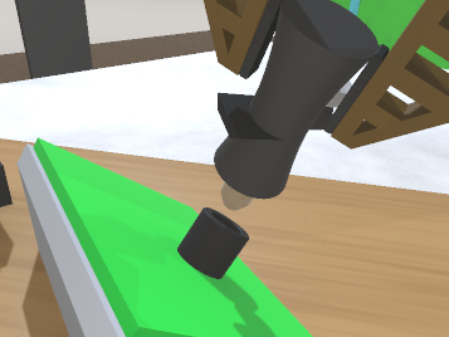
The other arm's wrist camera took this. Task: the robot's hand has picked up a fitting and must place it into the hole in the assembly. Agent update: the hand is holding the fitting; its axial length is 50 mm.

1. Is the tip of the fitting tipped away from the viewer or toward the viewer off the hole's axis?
away
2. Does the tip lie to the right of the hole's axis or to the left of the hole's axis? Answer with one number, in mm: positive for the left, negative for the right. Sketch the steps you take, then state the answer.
Tip at (232, 202), hole at (227, 222)
Gap along the axis ≈ 5.8 mm
Pushed straight in, it lands at (220, 220)
Its miss has a component of 6.9 px to the left
Scale that way ≈ 3.57 px/mm
Offset = 6.9 / 3.57 = 1.9 mm
Answer: 1.9
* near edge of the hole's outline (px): (225, 225)
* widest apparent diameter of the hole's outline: 36 px
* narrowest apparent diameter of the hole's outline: 6 px
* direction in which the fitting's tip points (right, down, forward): [-0.31, 0.52, 0.79]
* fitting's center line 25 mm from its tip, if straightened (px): (286, 121)
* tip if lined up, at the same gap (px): (238, 205)
